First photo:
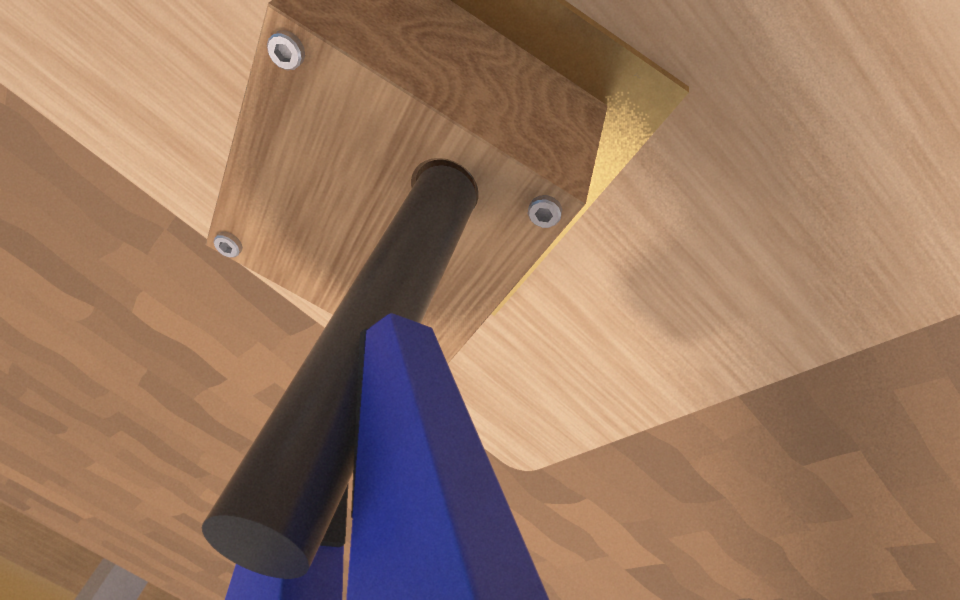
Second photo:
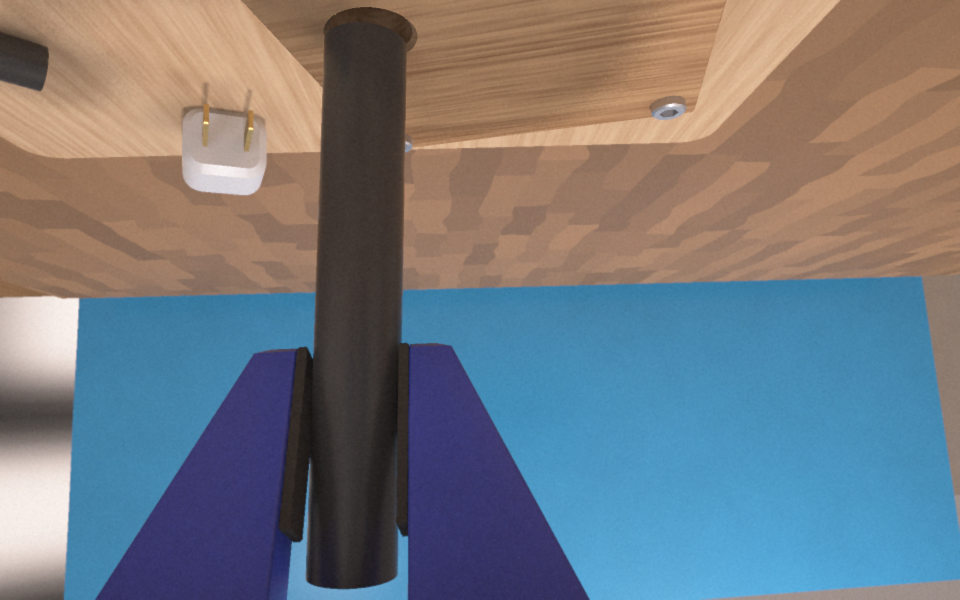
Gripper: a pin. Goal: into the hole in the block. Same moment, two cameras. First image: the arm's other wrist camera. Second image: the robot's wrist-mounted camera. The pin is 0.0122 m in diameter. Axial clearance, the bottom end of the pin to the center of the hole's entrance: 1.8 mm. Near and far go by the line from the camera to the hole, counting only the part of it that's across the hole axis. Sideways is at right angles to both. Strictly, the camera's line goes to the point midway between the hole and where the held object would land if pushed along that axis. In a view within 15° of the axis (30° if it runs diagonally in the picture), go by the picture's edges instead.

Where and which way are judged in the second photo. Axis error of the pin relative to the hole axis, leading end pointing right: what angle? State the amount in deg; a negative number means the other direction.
2
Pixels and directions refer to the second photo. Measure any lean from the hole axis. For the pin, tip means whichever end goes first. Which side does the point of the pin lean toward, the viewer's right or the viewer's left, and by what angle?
The viewer's right, 2°
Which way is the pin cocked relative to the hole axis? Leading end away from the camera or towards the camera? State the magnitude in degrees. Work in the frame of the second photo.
Towards, 2 deg
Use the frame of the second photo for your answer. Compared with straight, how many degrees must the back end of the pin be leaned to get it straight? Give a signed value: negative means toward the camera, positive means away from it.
-2°
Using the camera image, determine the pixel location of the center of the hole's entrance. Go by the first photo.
(444, 189)
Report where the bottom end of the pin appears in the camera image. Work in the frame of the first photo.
(445, 194)
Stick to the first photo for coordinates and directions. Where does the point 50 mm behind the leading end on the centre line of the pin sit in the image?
(347, 376)
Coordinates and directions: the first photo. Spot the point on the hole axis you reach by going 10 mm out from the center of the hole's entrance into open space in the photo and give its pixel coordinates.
(429, 218)
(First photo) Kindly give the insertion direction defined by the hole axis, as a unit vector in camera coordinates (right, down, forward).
[0.24, -0.67, 0.70]
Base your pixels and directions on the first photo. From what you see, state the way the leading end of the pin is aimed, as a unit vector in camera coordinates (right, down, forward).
[0.23, -0.64, 0.74]
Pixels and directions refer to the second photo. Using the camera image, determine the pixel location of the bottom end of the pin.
(365, 45)
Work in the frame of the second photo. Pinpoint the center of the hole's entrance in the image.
(371, 35)
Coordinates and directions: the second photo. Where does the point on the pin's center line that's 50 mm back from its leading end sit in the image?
(357, 382)
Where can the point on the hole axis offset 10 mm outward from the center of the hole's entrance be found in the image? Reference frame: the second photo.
(372, 98)
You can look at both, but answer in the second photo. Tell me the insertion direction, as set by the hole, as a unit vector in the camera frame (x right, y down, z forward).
[-0.04, -0.99, 0.15]
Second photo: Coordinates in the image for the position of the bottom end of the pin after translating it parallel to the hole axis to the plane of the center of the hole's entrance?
(365, 34)
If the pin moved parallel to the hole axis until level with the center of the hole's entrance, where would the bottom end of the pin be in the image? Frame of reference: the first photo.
(448, 189)
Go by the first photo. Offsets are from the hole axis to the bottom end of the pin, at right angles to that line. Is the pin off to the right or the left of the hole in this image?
The right
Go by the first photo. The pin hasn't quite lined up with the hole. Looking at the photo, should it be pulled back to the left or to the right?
It should be pulled back to the left.
